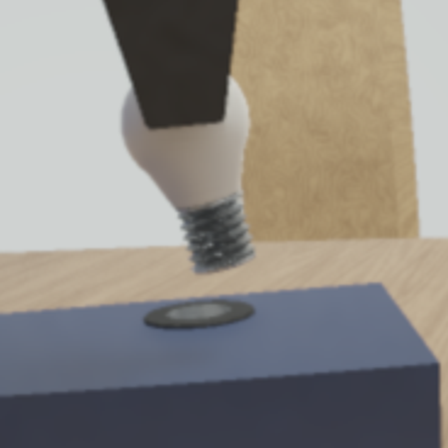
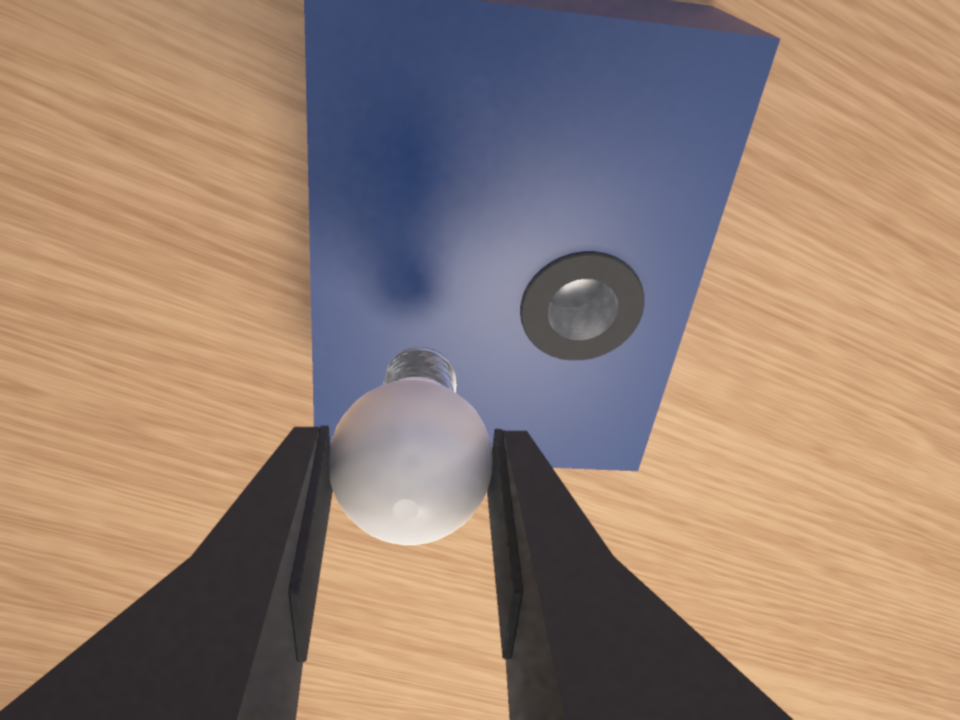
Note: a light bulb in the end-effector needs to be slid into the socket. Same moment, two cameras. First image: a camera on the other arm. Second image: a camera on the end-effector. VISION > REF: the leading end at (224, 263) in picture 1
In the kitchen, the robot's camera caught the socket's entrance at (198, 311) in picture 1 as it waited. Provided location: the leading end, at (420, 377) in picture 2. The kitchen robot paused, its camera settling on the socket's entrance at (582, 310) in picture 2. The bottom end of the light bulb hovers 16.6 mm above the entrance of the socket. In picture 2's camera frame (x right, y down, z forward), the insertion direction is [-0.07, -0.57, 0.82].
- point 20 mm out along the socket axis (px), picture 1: (190, 228)
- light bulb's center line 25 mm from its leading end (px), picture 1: (191, 145)
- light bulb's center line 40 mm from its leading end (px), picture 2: (407, 499)
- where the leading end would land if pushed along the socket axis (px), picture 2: (421, 331)
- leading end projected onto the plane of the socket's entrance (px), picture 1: (231, 343)
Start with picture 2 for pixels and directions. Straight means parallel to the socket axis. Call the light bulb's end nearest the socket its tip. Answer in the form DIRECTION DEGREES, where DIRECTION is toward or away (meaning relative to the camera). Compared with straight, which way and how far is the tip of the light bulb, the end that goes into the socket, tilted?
away 10
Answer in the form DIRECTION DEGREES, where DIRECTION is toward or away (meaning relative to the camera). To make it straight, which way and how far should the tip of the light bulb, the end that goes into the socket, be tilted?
toward 10
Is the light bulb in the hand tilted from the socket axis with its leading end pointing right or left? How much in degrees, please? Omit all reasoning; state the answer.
0°
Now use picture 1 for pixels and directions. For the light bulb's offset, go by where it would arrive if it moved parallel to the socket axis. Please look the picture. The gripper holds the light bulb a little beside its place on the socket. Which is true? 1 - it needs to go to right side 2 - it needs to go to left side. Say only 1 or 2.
2
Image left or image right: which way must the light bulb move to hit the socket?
Image left
